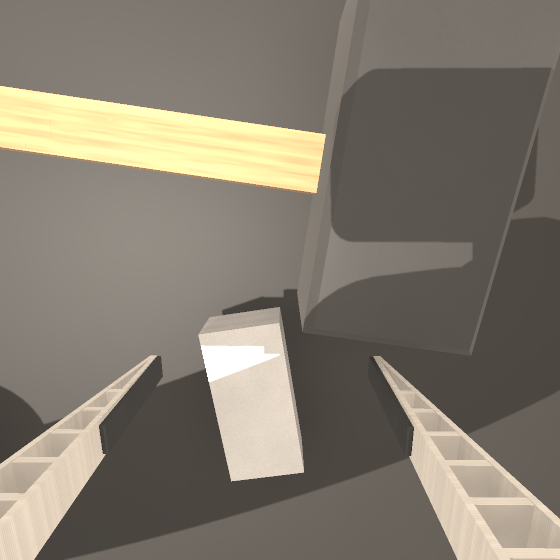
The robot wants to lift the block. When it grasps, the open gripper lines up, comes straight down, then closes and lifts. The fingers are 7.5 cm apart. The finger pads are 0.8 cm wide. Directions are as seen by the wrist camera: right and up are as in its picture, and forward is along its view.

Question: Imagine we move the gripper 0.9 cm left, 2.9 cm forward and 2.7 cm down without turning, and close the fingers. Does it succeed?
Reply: No.

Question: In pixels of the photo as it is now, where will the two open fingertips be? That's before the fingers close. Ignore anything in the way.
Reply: (165, 409) and (332, 410)

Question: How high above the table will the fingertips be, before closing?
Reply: 2.7 cm

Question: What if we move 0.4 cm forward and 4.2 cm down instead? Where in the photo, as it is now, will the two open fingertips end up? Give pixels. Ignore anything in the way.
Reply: (166, 475) and (366, 476)

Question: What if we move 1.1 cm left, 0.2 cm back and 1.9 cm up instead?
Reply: (129, 313) and (338, 314)

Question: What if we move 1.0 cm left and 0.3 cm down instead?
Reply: (135, 373) and (340, 374)

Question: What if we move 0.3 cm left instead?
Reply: (154, 366) and (360, 366)

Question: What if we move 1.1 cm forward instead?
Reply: (172, 357) and (360, 358)

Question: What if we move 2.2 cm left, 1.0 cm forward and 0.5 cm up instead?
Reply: (114, 347) and (304, 348)

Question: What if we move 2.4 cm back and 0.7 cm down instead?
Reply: (133, 409) and (390, 410)

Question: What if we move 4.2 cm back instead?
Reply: (102, 410) and (416, 412)
